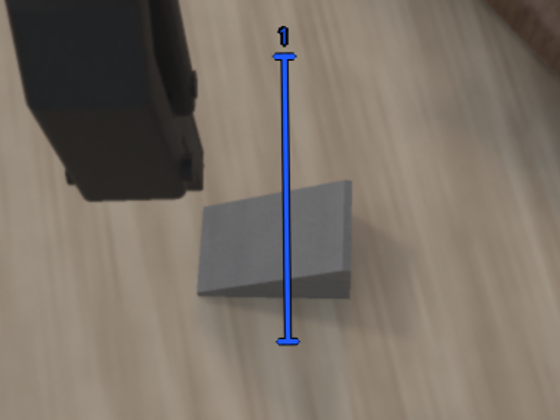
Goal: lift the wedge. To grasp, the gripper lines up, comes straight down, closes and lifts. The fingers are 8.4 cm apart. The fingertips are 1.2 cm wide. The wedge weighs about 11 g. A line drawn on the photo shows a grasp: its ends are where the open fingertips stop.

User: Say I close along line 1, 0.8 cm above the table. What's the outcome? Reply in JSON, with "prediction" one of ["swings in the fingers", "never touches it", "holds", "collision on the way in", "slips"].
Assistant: {"prediction": "holds"}
